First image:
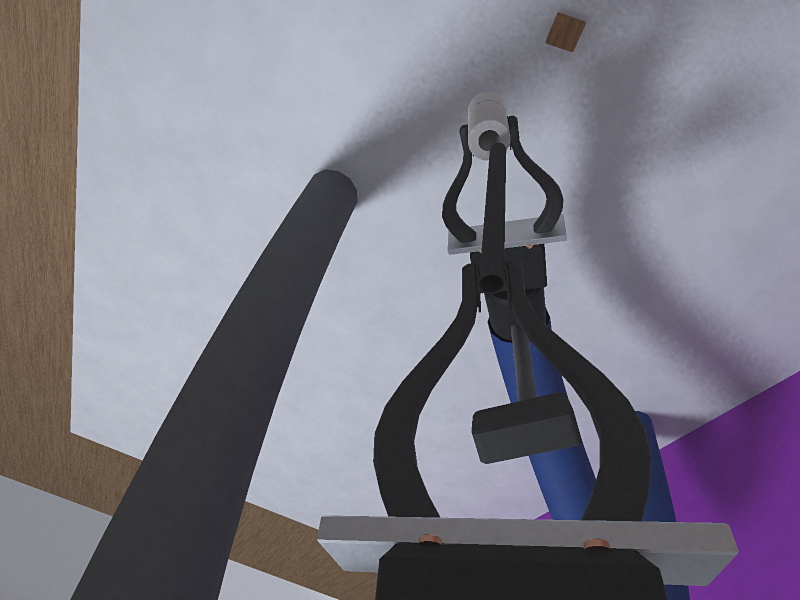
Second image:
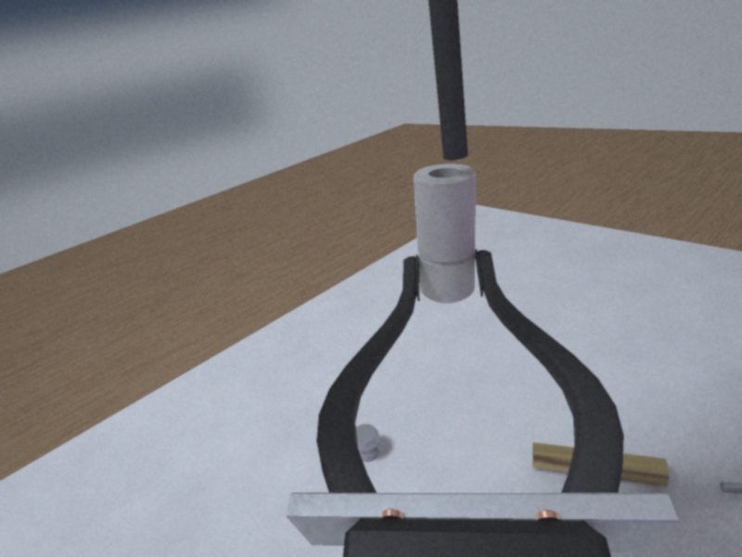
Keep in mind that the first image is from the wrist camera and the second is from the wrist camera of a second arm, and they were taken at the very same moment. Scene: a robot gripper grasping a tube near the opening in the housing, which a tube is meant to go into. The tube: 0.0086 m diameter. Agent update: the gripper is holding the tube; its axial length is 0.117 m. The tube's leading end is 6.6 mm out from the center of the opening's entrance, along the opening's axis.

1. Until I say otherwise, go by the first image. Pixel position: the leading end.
(497, 150)
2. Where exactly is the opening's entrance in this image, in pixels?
(489, 140)
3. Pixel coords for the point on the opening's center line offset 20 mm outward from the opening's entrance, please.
(490, 155)
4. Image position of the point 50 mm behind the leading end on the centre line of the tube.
(495, 194)
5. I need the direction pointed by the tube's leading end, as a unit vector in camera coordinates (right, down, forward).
[0.17, -0.63, 0.76]
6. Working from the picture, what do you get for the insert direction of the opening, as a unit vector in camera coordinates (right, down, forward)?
[0.11, -0.63, 0.77]
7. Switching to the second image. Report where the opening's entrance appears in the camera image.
(444, 172)
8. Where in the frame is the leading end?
(455, 156)
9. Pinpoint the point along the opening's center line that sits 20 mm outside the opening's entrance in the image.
(442, 115)
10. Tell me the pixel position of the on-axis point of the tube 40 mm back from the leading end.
(445, 27)
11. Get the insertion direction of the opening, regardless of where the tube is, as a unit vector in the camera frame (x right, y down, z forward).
[0.11, 0.86, 0.50]
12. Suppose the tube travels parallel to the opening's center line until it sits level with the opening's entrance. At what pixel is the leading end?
(455, 175)
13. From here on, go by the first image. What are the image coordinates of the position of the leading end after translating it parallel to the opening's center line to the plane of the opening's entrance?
(497, 145)
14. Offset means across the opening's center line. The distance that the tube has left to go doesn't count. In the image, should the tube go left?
Yes
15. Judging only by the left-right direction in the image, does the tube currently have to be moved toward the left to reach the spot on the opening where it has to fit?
Yes
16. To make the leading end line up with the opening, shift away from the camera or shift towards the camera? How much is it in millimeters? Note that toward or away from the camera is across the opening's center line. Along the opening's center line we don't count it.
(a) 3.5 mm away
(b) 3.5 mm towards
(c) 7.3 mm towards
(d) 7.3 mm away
b
